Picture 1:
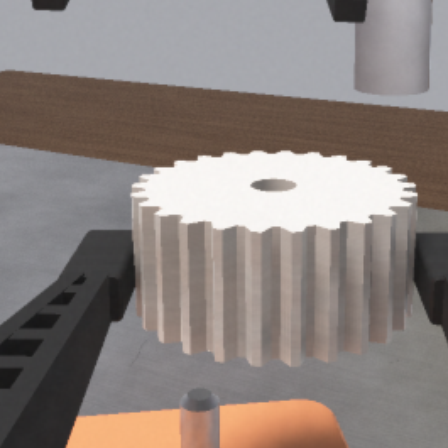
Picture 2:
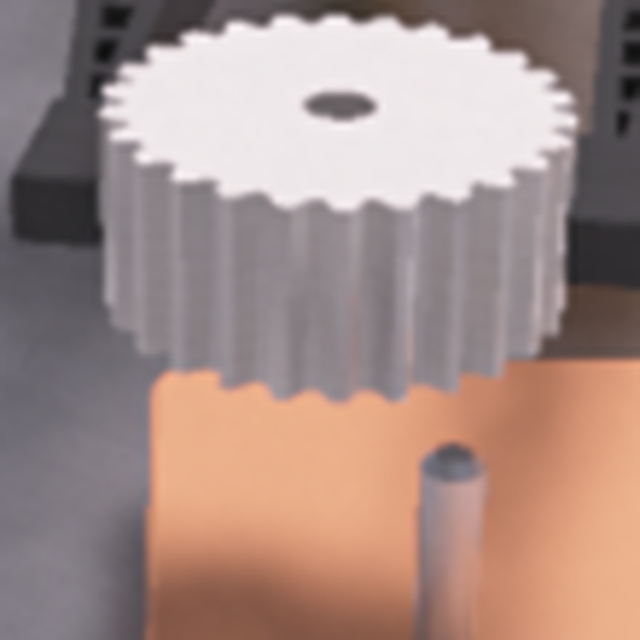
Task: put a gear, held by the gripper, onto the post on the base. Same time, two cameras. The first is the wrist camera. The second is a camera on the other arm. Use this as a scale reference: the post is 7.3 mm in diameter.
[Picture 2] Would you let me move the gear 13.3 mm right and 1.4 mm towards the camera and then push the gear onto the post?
Yes. It's already straight, so go ahead.
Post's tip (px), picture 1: (199, 394)
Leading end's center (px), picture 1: (273, 300)
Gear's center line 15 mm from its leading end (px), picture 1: (273, 219)
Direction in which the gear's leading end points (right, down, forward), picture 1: [0.00, 0.97, 0.24]
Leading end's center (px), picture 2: (335, 290)
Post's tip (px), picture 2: (453, 453)
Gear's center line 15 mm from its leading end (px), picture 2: (338, 161)
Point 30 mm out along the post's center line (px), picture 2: (466, 203)
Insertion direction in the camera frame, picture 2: [-0.04, 0.88, 0.46]
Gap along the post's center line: 18.6 mm
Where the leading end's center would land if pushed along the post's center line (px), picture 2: (330, 441)
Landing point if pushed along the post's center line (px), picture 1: (272, 395)
